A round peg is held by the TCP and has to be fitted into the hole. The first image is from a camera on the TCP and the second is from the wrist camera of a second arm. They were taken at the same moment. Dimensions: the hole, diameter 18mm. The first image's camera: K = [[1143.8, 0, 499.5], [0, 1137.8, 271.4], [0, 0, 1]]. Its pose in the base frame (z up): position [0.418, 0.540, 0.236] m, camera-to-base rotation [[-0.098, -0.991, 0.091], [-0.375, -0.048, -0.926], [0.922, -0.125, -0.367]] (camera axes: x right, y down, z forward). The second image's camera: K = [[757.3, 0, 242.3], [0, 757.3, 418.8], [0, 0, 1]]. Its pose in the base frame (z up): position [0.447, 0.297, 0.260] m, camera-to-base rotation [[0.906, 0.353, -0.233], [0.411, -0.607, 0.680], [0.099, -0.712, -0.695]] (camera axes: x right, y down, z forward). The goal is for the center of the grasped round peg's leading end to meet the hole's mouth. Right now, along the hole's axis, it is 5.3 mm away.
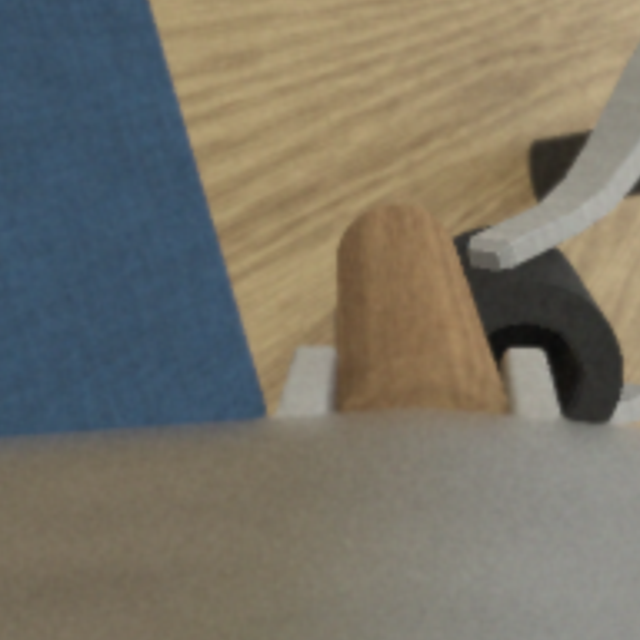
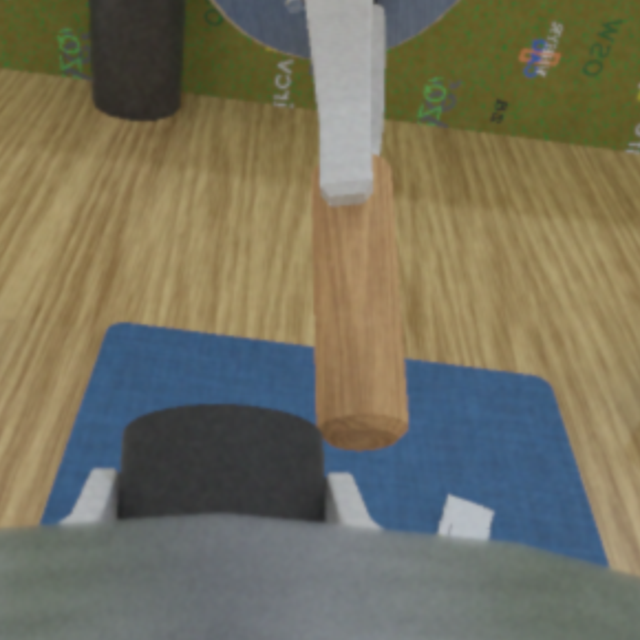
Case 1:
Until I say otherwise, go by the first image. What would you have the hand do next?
Shift the round peg 12.6 mm right and 26.2 mm farther from the camera. Then guide it straight in.
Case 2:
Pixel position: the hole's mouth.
(521, 380)
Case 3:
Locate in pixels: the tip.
(395, 257)
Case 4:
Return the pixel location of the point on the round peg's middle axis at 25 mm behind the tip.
(405, 317)
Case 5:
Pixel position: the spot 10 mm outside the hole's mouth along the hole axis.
(532, 407)
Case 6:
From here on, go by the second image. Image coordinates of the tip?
(362, 440)
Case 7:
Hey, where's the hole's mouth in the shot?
(223, 439)
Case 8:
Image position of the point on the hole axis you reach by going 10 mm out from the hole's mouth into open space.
(224, 382)
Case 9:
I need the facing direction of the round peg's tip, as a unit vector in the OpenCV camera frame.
[-0.01, 0.94, -0.34]
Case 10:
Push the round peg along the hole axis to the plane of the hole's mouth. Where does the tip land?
(364, 468)
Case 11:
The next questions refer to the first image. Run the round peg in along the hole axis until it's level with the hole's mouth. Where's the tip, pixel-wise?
(394, 246)
